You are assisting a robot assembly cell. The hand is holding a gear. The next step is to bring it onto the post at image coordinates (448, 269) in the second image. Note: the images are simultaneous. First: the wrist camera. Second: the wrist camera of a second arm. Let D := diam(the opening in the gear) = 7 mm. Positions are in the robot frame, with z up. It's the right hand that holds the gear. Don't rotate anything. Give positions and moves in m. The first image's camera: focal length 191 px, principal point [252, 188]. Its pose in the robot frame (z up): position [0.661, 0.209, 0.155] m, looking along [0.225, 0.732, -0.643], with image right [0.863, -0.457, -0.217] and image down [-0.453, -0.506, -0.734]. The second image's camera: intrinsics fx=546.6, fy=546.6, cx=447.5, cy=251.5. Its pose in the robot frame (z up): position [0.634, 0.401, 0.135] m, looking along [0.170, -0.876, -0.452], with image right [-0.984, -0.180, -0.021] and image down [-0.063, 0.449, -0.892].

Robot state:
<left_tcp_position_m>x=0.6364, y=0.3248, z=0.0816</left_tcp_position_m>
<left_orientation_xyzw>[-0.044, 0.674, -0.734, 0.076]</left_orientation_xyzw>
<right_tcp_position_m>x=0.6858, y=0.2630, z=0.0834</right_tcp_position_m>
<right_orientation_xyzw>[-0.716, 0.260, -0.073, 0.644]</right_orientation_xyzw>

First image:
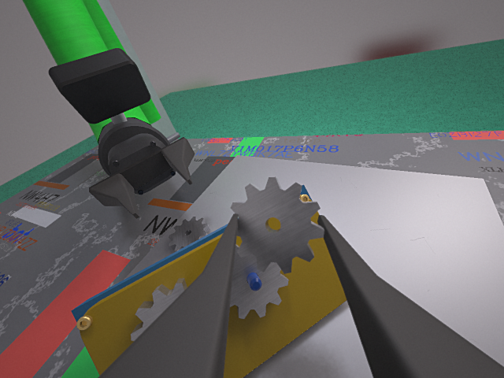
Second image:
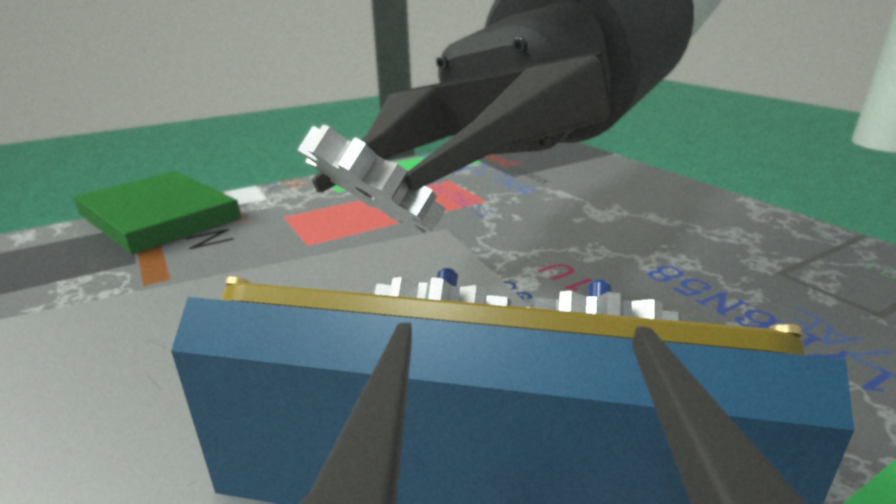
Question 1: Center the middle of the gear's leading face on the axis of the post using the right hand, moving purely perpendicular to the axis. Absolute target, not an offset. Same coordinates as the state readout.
x=0.6641, y=0.2461, z=0.0643
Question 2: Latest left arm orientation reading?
[-0.044, 0.674, -0.734, 0.076]
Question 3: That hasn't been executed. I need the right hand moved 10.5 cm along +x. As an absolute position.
x=0.7908, y=0.2630, z=0.0834
